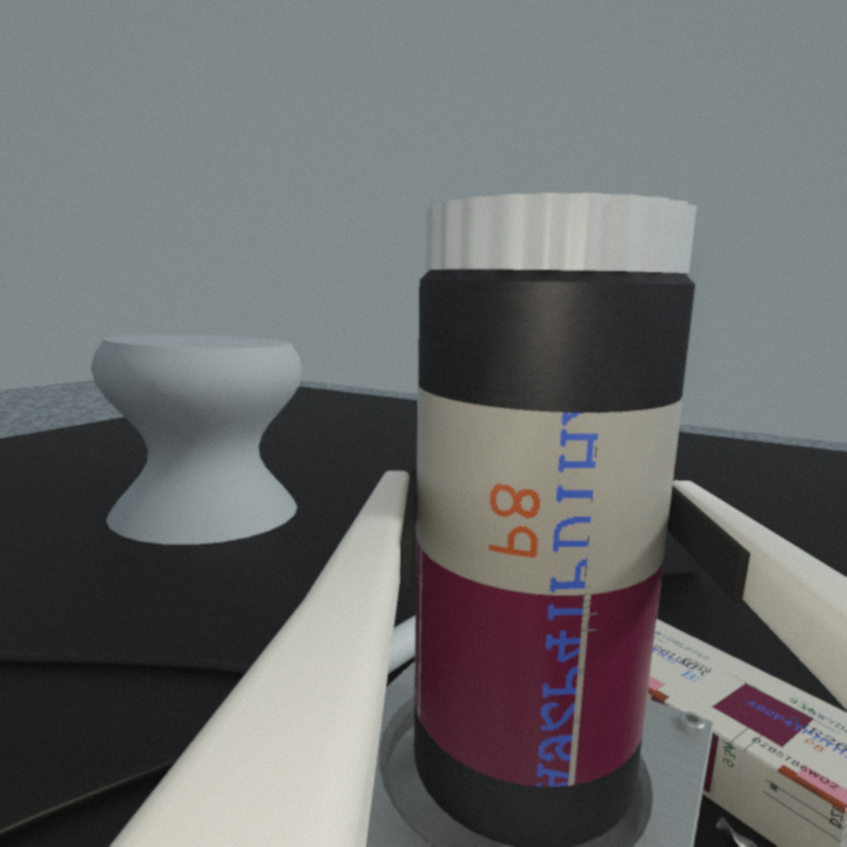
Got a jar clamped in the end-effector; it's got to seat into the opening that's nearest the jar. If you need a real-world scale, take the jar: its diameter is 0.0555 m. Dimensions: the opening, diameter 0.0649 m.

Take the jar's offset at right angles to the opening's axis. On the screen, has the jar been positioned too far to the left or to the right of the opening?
It has been positioned too far to the right.
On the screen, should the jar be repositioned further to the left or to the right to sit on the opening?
It should be repositioned further to the left.
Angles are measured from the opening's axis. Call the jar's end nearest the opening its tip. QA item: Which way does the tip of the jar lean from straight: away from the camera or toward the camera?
The tip leans 3° away from the camera.
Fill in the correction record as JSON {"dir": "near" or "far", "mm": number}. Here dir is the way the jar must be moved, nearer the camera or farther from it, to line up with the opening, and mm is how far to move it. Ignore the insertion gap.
{"dir": "far", "mm": 1.1}
